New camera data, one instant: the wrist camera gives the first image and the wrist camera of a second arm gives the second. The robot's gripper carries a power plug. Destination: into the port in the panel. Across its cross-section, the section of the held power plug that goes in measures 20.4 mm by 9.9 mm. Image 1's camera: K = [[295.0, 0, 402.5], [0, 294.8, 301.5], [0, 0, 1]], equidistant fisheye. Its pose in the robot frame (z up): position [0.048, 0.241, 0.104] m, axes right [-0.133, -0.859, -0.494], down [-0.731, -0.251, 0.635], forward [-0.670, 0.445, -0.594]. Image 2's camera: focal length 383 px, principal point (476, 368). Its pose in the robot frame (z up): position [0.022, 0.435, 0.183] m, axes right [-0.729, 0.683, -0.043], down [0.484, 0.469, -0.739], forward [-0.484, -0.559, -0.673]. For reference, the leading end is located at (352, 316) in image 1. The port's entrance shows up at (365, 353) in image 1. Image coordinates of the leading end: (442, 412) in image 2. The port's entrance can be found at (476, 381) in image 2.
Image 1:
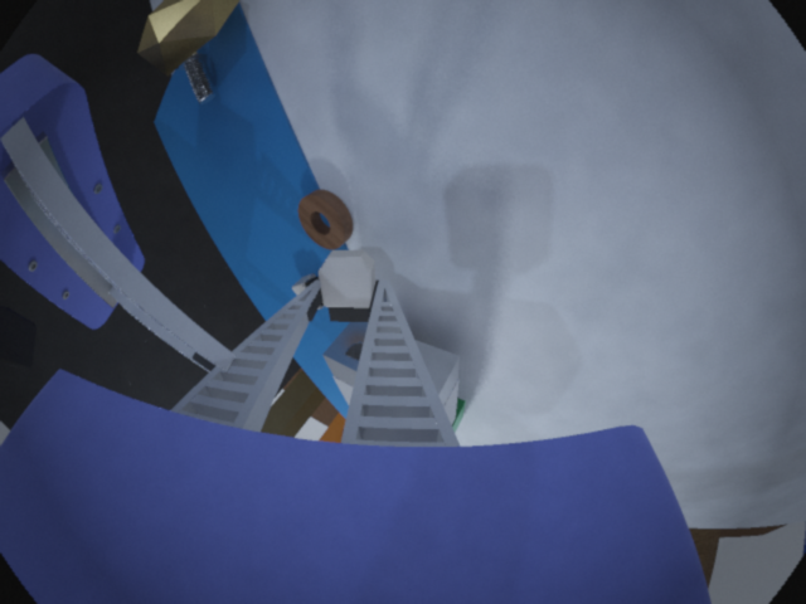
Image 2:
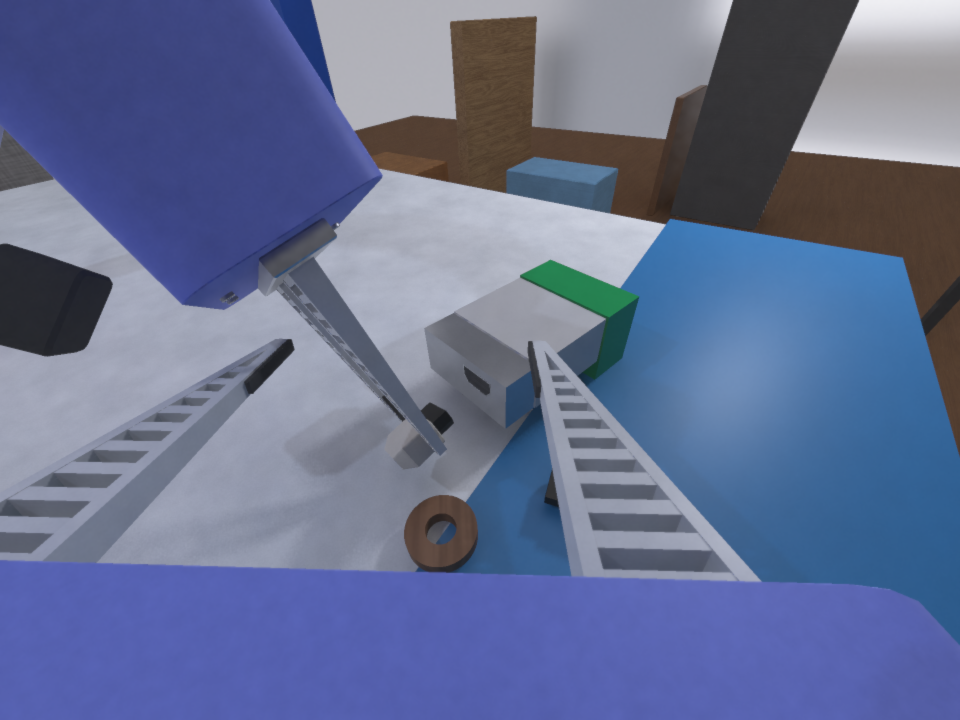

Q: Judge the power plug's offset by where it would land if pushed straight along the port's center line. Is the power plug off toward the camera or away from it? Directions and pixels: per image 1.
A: away
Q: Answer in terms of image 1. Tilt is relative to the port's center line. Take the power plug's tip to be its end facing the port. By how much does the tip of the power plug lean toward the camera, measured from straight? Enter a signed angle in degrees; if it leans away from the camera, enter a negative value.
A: 10°
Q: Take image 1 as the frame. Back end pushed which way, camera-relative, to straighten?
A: Toward the camera.
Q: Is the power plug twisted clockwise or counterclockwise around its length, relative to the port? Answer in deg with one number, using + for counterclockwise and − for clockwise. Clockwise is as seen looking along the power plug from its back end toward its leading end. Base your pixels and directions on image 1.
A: +29
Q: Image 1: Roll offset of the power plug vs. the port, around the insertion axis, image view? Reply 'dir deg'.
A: ccw 29
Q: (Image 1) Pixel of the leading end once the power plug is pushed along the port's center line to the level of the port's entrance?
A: (363, 348)
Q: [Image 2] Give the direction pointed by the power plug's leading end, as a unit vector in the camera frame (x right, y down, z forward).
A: [0.70, -0.65, 0.31]
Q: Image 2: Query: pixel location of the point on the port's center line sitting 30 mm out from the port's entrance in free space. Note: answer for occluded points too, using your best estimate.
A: (432, 410)
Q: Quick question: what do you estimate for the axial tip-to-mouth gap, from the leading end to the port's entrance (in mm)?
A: 26
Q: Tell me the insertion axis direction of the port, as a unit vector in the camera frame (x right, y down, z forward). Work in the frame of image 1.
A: [0.11, 0.72, 0.68]
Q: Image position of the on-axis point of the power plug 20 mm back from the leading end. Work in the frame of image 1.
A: (348, 280)
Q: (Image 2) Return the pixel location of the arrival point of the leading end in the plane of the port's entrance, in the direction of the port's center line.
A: (480, 387)
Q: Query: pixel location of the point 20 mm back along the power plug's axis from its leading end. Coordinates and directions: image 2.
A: (413, 440)
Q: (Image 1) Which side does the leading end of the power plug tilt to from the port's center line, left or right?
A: left
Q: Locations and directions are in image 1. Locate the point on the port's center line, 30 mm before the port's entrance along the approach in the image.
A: (352, 316)
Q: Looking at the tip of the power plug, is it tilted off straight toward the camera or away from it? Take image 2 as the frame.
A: Toward
